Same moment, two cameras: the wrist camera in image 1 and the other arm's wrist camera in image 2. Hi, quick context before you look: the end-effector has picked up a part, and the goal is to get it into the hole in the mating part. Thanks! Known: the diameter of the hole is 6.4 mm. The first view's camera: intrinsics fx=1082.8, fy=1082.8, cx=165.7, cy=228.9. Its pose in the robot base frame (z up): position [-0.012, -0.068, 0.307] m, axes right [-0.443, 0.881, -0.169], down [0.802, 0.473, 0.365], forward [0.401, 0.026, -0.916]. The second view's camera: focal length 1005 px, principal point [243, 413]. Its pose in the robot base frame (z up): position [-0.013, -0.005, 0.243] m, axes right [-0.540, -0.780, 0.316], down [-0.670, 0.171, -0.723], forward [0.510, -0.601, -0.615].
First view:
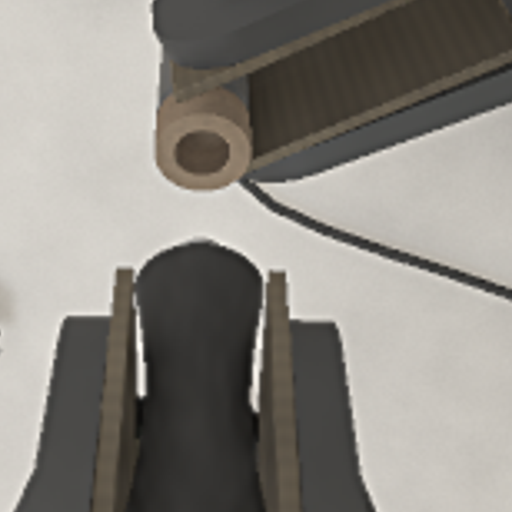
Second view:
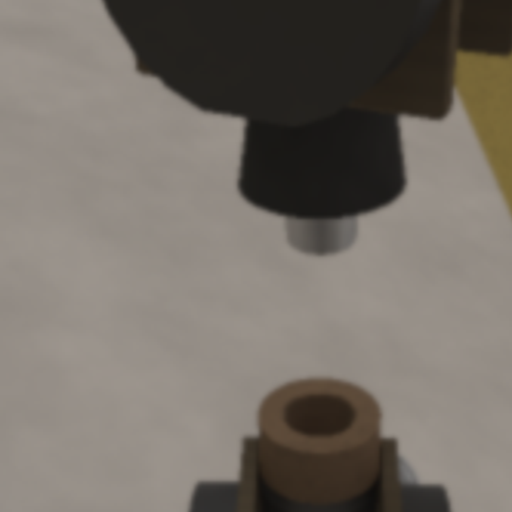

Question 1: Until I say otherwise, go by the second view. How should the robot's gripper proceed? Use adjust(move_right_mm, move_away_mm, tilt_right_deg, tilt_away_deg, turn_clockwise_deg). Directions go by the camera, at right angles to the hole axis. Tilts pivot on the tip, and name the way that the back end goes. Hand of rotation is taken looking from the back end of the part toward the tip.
adjust(-0.1, 0.0, 0, 0, 0)
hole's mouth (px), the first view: [202, 153]
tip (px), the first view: [200, 256]
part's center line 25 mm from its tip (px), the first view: [196, 455]
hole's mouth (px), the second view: [319, 413]
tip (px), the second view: [321, 239]
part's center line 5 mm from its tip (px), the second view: [321, 180]
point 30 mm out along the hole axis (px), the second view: [321, 84]
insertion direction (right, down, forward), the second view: [0.04, 0.79, 0.61]
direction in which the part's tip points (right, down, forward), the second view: [0.05, 0.80, 0.60]
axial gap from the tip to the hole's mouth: 17.5 mm
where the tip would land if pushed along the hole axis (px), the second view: [320, 413]
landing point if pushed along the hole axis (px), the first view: [202, 153]
